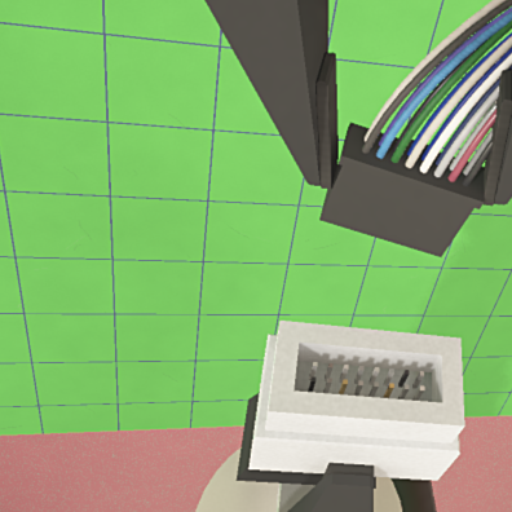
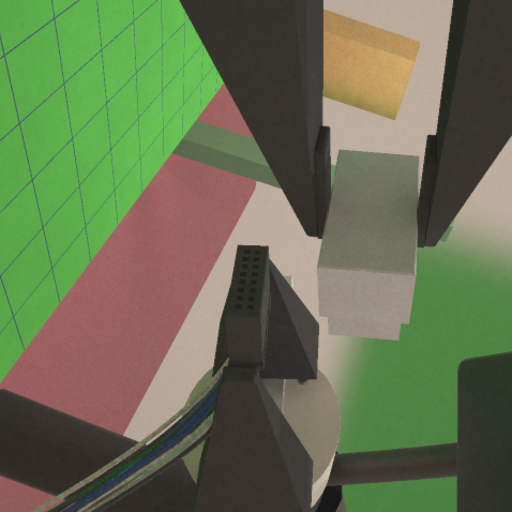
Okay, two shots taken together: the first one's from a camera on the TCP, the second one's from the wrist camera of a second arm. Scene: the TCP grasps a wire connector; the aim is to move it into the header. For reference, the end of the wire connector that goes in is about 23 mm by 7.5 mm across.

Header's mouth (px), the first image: (370, 372)
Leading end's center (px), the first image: (383, 224)
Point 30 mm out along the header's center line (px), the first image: (411, 278)
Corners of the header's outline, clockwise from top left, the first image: (299, 342), (441, 355), (443, 402), (293, 390)
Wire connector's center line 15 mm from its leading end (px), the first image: (411, 172)
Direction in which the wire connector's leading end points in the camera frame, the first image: [-0.35, 0.63, 0.69]
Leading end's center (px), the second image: (248, 278)
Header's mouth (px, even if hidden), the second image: (369, 280)
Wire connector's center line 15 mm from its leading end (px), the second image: (250, 321)
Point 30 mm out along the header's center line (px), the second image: (365, 351)
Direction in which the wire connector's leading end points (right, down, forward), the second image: [0.10, -0.77, -0.63]
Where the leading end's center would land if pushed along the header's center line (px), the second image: (247, 273)
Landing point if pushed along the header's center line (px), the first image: (381, 228)
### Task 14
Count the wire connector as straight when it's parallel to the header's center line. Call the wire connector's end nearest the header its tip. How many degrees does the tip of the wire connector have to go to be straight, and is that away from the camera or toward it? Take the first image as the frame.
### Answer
4°, away from the camera
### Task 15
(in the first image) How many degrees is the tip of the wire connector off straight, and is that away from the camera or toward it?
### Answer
4°, toward the camera
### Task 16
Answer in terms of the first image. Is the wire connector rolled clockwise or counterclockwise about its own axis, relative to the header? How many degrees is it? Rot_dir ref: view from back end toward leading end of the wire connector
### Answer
Clockwise, 7 degrees
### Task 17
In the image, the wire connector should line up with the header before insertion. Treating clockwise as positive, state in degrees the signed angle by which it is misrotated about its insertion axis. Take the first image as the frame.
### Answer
+7°
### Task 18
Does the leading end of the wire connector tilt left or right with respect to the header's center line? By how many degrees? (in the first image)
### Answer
Left, 6 degrees
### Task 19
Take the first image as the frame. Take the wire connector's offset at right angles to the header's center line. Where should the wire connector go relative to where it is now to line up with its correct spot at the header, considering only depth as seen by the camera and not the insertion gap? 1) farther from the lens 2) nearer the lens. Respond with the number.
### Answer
2
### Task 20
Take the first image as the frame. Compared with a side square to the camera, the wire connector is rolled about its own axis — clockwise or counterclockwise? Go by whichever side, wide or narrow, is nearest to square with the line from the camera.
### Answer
Counterclockwise
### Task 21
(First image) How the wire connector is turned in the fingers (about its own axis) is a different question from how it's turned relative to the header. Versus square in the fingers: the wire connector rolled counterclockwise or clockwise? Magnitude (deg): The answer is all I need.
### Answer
Clockwise, 1 degree
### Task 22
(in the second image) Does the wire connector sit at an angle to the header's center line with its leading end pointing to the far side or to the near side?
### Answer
Far side
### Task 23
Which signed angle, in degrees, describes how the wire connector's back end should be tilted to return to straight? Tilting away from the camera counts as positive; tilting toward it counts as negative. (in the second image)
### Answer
+6°
